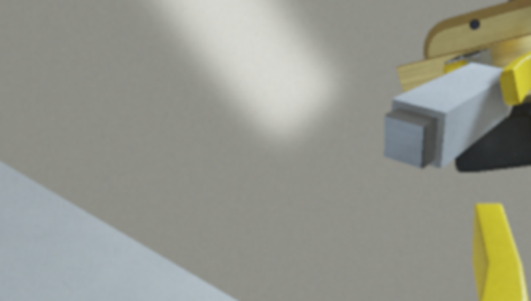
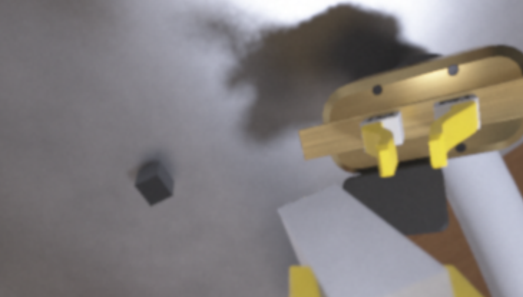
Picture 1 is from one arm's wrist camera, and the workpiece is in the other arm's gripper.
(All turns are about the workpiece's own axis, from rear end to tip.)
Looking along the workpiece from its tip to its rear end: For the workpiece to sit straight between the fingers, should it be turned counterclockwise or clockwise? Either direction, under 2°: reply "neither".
counterclockwise

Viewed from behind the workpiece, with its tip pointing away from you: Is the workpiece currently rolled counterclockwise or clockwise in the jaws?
counterclockwise

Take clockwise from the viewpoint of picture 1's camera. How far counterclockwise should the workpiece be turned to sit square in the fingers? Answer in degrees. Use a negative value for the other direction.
21.2

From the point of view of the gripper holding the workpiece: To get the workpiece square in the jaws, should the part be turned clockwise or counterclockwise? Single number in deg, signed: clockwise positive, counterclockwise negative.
21.2

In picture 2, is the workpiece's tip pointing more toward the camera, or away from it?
away
